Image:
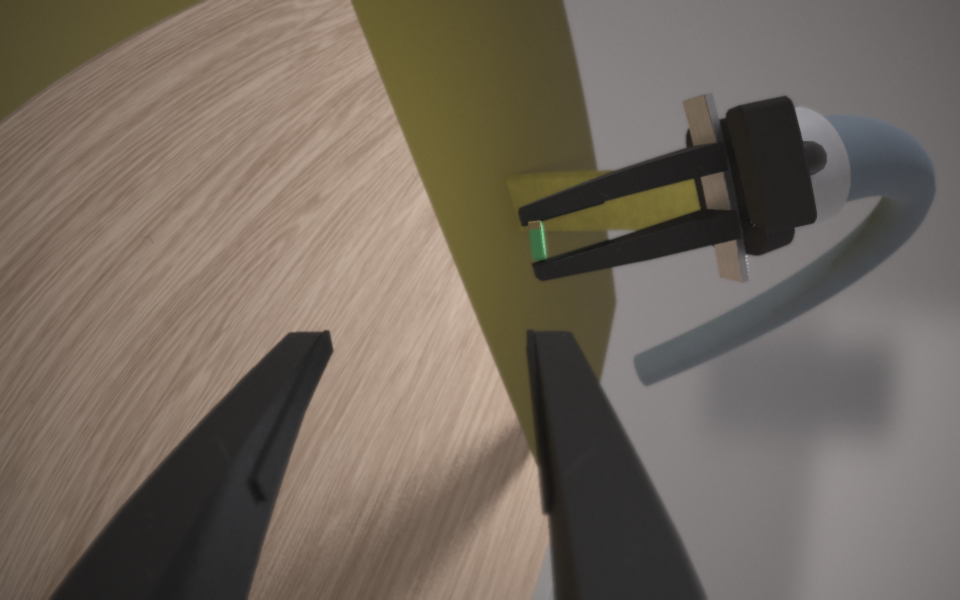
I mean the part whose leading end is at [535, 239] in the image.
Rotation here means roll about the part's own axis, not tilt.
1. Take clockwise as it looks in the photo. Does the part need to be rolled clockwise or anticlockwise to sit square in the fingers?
anticlockwise
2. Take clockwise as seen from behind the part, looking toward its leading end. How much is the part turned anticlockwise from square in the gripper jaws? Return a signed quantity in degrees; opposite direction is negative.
7
